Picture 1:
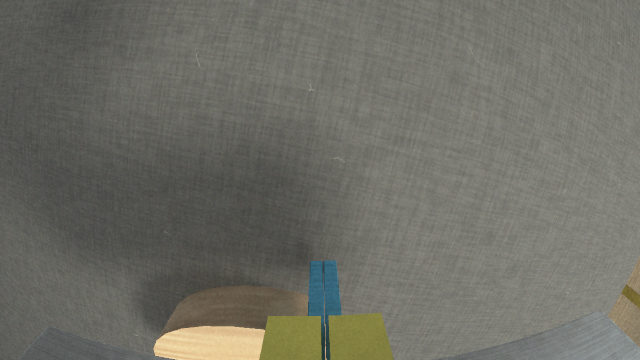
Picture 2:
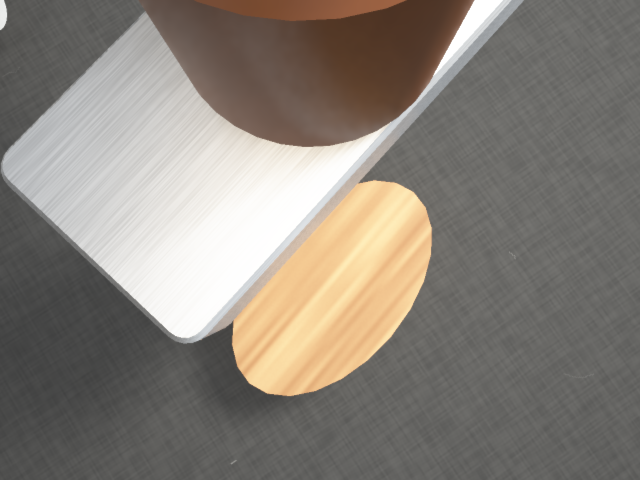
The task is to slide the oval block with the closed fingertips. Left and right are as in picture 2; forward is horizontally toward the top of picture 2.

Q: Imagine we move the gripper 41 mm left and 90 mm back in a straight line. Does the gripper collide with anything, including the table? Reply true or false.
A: true
